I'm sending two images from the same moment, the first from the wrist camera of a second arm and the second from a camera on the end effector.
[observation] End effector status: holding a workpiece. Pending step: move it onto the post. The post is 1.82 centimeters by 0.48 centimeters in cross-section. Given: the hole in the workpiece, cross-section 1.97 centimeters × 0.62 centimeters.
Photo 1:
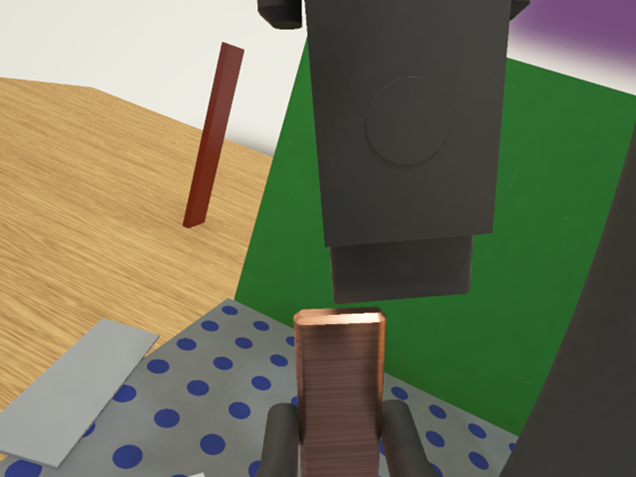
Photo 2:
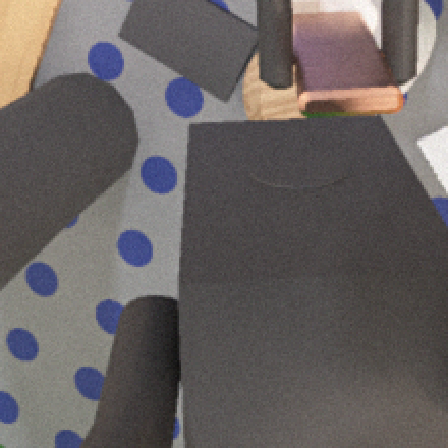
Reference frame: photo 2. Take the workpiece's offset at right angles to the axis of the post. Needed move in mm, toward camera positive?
7 mm

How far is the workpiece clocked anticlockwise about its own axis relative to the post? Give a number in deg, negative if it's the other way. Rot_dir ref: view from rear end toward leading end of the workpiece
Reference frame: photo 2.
-2

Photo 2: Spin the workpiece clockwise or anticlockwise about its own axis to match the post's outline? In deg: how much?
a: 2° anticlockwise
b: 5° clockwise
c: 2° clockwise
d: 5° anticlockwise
a

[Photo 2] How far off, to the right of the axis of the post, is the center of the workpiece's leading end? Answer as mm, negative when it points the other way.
-14

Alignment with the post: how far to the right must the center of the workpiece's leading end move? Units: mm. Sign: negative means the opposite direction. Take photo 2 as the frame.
14

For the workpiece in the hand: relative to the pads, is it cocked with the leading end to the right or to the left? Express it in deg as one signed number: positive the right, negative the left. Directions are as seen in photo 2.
-4

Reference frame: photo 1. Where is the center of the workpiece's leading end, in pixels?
(396, 283)

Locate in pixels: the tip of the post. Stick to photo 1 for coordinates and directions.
(340, 311)

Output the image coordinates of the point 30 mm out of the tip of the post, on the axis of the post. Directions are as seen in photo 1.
(340, 158)

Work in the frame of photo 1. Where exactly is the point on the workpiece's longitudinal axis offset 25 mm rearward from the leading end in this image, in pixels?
(394, 168)

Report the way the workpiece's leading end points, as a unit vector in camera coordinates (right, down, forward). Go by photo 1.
[0.08, 0.92, 0.38]

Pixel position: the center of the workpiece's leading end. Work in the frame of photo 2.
(279, 159)

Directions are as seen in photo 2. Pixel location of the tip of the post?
(351, 104)

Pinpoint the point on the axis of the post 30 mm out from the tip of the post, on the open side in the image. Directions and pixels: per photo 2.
(372, 173)

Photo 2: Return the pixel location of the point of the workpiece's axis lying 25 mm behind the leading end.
(293, 224)

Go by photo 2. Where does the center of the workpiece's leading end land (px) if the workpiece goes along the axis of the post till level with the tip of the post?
(279, 157)

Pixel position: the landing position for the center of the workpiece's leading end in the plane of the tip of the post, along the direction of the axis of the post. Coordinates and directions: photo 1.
(395, 287)

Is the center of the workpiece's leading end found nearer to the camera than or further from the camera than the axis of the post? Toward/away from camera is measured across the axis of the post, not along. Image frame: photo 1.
Further

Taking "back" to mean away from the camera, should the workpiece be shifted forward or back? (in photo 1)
forward
